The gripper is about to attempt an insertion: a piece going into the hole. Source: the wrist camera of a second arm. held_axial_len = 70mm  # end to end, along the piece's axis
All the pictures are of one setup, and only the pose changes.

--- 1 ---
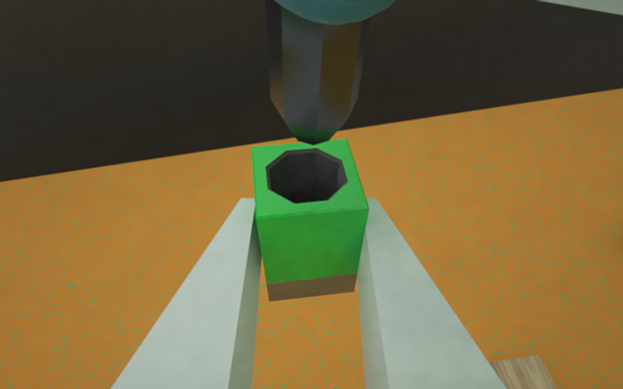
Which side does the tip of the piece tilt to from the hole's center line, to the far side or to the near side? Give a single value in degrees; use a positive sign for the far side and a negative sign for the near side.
+6

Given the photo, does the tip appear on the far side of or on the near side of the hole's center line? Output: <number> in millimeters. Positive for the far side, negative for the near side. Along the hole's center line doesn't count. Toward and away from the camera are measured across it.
-2.3

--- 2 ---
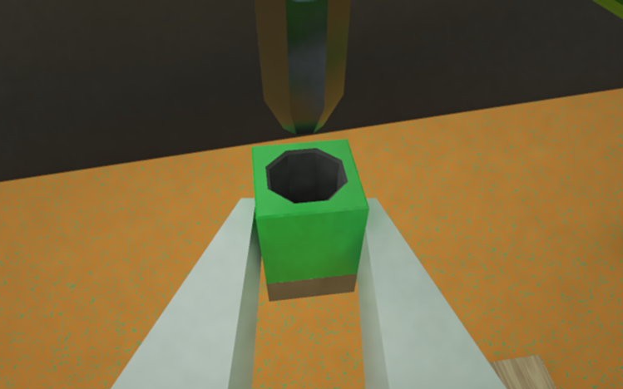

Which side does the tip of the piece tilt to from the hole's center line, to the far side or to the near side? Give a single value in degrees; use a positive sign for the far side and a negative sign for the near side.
0

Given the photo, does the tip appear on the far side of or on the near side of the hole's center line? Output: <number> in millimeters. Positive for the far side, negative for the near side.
0.0
